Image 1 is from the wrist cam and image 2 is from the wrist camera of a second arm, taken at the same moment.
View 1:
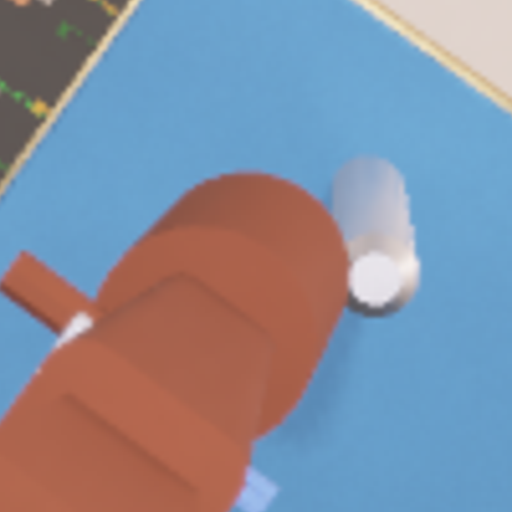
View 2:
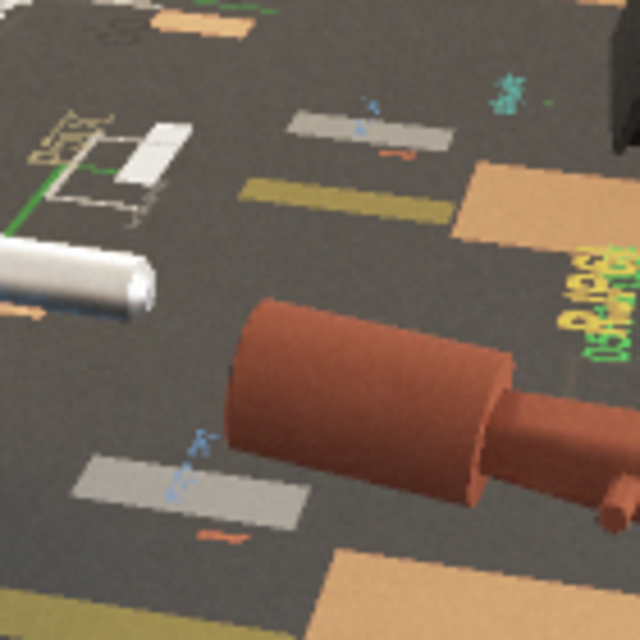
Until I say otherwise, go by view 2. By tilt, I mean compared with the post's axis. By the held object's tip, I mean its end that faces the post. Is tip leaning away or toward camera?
away
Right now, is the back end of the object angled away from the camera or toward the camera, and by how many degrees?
Toward the camera, 4 degrees
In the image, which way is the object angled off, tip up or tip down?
Tip up
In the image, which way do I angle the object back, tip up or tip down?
Tip down
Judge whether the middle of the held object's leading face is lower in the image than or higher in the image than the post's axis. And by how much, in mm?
lower, 6.6 mm
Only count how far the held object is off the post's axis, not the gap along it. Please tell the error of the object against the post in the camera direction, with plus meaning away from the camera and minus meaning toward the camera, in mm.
-7.6 mm
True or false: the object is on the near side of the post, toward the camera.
True
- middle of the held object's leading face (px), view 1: [248, 271]
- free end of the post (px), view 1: [375, 279]
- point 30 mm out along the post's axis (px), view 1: [384, 372]
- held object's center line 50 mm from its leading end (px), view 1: [137, 432]
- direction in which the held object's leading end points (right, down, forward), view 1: [0.18, -0.19, 0.97]
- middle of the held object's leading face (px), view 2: [248, 374]
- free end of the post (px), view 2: [150, 291]
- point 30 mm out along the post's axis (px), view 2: [443, 334]
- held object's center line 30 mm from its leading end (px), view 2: [547, 444]
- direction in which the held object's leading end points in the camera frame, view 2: [-0.93, -0.26, 0.25]
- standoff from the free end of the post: 12.6 mm
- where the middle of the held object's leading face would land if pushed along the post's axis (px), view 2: [124, 355]
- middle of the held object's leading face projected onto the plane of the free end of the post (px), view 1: [252, 238]
